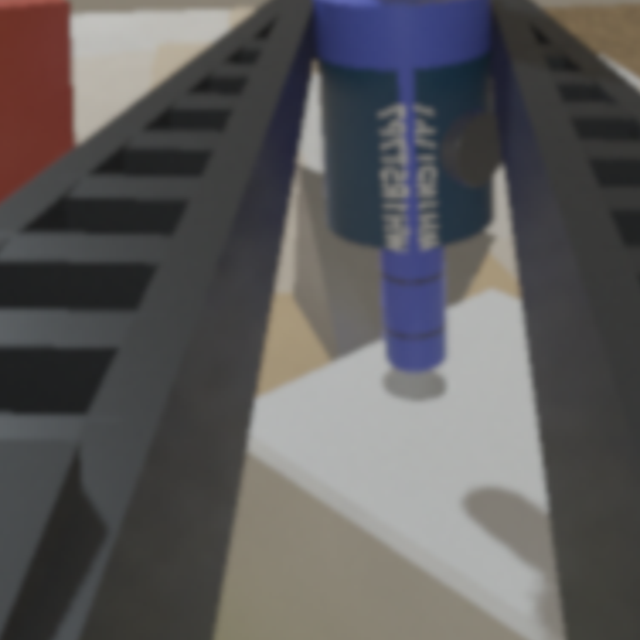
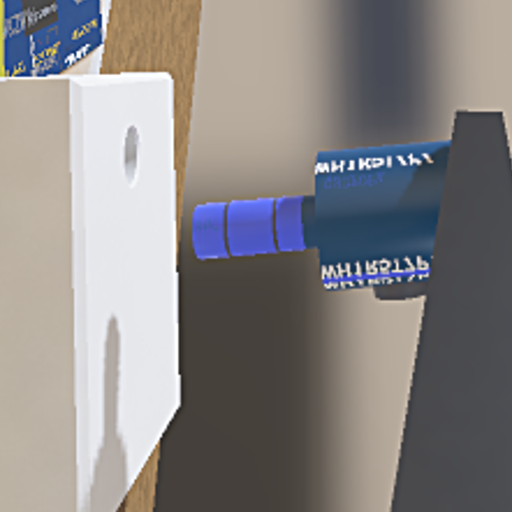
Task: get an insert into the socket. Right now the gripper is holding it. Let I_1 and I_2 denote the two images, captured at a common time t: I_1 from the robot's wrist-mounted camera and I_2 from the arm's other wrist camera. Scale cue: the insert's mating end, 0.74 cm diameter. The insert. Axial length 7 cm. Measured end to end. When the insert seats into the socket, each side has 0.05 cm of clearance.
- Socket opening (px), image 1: (416, 381)
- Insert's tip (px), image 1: (416, 357)
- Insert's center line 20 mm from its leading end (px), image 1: (409, 192)
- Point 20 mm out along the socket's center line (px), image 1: (420, 236)
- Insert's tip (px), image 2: (198, 232)
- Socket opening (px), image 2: (132, 156)
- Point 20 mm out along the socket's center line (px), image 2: (269, 150)
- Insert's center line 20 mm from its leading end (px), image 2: (343, 218)
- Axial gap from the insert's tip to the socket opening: 11.3 mm
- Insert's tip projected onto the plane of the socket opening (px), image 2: (113, 236)
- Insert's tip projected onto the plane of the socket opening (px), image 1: (414, 446)
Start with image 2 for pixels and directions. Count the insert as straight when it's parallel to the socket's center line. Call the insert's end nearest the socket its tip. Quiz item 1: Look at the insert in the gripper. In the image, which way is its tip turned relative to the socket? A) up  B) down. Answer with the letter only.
B
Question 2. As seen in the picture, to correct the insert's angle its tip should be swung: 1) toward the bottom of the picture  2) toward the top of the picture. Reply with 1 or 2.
2
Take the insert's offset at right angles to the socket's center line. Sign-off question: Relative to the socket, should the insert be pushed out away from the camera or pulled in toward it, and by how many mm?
Out away from the camera, 9.2 mm
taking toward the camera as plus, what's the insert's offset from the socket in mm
+9.2 mm
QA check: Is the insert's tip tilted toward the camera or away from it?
The tip is tilted 2° away from the camera.
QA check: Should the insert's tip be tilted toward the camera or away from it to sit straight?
The tip should be tilted 2° toward the camera.
